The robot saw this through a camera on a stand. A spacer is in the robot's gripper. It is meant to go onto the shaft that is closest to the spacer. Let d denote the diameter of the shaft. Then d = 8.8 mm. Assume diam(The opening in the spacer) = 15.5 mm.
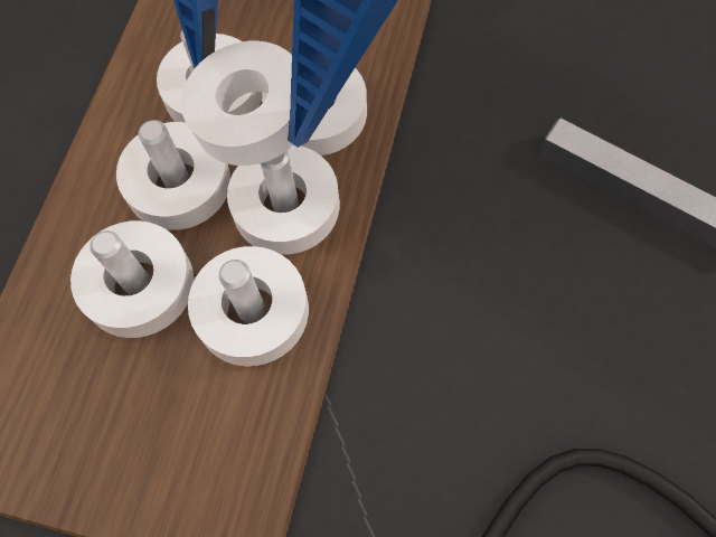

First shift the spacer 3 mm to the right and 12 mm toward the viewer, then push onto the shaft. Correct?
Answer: No. Tilt the spacer's top 7.3 degrees to the right and 2.4 degrees toward the viewer, pivoting on its leading end. Then make that move, and push it straight on.
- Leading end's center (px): (252, 113)
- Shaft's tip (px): (273, 155)
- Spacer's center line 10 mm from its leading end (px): (242, 92)
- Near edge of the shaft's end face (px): (276, 164)
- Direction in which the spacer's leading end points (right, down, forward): [0.16, 0.39, 0.91]
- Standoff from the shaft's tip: 5 mm
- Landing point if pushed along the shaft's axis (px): (255, 124)
